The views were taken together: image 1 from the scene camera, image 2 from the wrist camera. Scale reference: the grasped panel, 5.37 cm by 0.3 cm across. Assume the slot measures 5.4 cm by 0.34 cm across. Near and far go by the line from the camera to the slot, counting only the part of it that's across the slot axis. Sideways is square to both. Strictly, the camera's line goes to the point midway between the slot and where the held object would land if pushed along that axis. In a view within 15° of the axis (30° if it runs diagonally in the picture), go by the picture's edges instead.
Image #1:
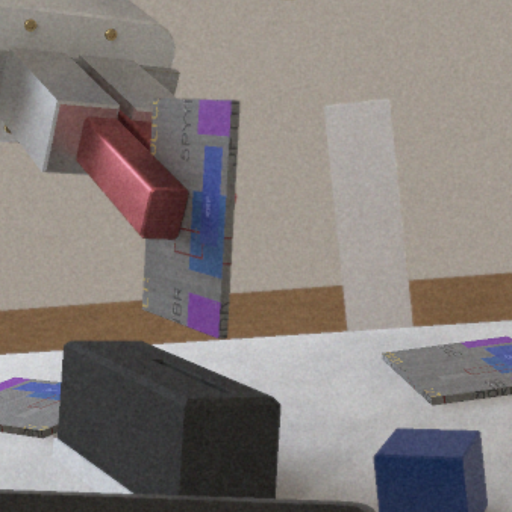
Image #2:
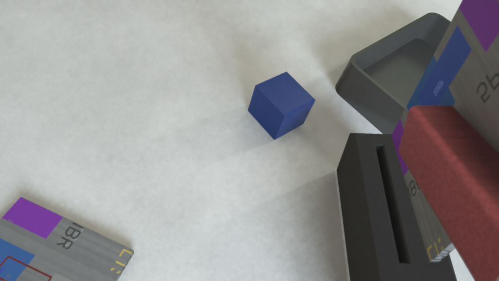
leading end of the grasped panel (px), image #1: (182, 323)
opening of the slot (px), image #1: (192, 375)
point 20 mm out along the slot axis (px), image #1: (196, 310)
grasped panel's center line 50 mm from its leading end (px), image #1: (190, 164)
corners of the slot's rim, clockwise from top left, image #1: (153, 359), (162, 359), (237, 392), (226, 393)
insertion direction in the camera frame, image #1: [-0.06, 1.00, -0.01]
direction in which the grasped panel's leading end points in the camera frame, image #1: [-0.05, 1.00, 0.02]
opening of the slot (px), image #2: (390, 197)
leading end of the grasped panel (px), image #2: (411, 191)
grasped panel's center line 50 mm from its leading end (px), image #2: (481, 96)
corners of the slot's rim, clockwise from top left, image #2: (375, 144), (382, 145), (408, 262), (399, 262)
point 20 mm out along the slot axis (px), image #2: (407, 171)
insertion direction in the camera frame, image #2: [-0.01, 0.60, 0.80]
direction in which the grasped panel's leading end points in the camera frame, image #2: [-0.03, 0.61, 0.79]
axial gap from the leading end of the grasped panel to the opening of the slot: 15.3 mm
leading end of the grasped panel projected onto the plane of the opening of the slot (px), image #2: (398, 209)
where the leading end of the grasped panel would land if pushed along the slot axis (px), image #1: (178, 372)

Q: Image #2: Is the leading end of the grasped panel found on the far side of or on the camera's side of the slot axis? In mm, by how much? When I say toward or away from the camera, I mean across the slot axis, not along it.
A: camera's side, 3.0 mm

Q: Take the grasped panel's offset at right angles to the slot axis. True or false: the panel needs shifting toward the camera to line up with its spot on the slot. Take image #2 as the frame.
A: False

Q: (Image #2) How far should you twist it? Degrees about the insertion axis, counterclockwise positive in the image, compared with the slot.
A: -2

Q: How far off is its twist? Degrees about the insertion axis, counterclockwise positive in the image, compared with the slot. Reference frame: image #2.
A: +2

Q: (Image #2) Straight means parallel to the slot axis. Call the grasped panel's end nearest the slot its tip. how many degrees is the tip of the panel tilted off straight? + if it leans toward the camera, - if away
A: +2°

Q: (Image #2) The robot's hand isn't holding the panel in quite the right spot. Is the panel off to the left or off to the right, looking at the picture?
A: It's off to the right.

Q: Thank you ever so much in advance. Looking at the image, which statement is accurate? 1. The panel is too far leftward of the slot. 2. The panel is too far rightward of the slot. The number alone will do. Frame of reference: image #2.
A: 2
